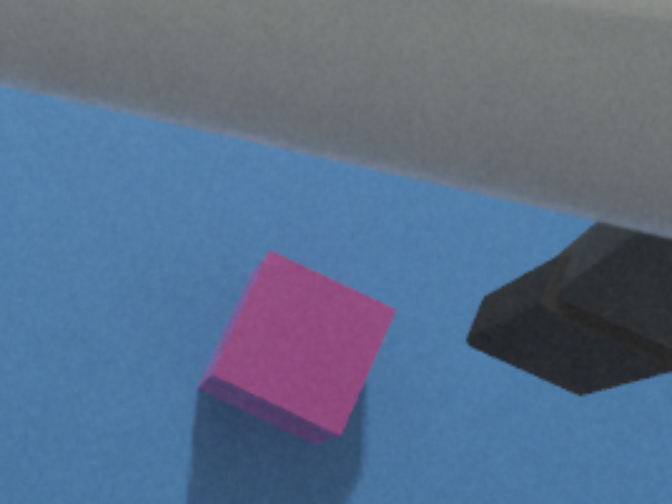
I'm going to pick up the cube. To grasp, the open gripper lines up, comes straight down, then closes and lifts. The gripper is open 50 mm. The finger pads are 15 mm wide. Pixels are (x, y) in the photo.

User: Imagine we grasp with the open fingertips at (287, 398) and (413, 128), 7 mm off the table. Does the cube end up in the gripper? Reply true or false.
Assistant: false
